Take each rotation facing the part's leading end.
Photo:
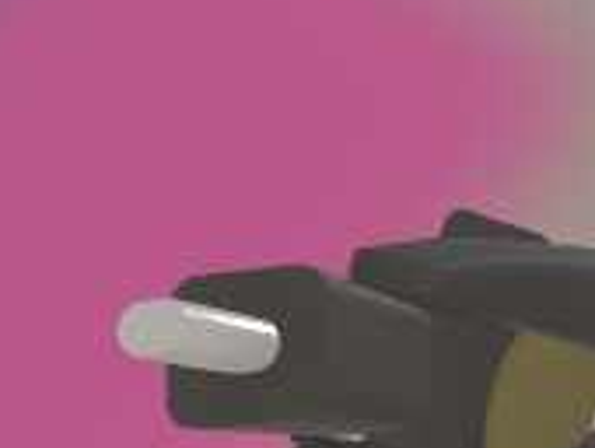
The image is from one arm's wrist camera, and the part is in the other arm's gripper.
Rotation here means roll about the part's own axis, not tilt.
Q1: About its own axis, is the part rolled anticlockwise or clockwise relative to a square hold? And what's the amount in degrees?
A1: anticlockwise, 19 deg
